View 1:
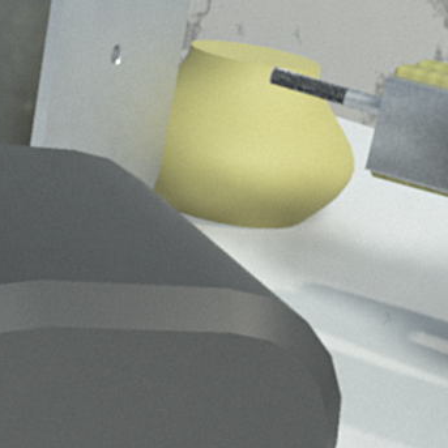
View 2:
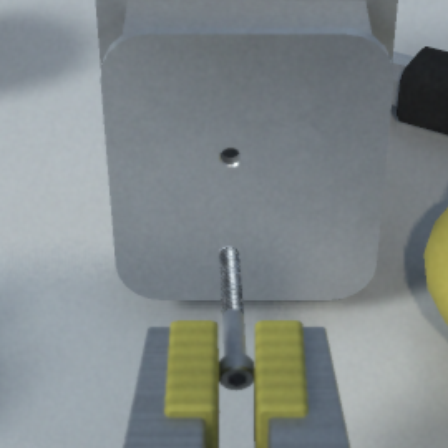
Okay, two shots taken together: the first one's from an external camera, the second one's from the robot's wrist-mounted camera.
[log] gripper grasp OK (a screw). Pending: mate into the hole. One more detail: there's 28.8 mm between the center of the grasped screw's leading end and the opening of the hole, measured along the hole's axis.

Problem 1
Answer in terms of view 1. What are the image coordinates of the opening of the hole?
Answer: [116, 55]
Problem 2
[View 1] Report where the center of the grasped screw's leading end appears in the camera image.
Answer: [272, 75]
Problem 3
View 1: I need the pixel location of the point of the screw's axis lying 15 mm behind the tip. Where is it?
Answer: [360, 100]
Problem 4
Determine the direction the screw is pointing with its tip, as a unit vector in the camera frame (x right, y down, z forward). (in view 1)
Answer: [-0.86, -0.34, 0.38]
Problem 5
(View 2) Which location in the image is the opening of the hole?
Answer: [230, 157]
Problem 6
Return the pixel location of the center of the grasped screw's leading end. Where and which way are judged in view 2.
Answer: [229, 253]
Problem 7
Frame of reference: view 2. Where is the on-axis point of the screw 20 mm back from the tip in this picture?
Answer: [235, 355]
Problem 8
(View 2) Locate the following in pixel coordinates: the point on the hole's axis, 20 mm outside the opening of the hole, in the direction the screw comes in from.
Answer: [230, 232]
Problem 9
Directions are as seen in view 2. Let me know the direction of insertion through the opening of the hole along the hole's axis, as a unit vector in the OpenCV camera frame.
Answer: [-0.01, -0.60, 0.80]
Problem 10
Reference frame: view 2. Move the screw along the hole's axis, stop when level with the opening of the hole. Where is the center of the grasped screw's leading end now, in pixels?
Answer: [229, 141]
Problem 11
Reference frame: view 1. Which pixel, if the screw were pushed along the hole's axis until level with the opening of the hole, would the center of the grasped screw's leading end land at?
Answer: [119, 37]
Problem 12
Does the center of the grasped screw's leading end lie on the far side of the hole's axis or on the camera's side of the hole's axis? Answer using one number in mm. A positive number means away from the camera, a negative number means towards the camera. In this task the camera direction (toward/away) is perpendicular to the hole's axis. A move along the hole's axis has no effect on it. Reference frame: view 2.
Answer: -3
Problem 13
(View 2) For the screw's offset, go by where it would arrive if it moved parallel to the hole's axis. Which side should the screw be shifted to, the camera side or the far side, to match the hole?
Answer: The far side, 3 mm.
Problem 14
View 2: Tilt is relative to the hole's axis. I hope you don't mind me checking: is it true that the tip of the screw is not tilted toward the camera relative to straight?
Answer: No
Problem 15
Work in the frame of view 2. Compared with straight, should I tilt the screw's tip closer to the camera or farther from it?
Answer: Farther from the camera.
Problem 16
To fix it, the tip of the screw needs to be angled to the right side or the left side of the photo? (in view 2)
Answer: It needs to be angled to the right side.
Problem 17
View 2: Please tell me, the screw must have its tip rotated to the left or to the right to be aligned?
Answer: To the right.
